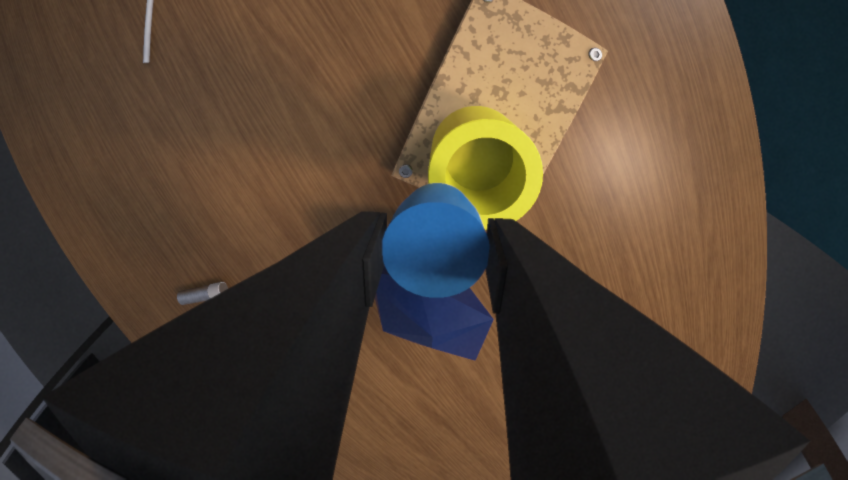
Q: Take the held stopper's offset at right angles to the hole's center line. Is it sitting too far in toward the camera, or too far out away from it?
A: Too far out away from it
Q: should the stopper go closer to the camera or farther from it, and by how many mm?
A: closer to the camera, 8.9 mm
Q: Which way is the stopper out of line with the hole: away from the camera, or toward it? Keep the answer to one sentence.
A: It is out of line away from the camera.
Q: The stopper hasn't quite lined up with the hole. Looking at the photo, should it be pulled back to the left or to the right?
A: It should be pulled back to the right.
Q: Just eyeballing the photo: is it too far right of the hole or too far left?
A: It's too far left.
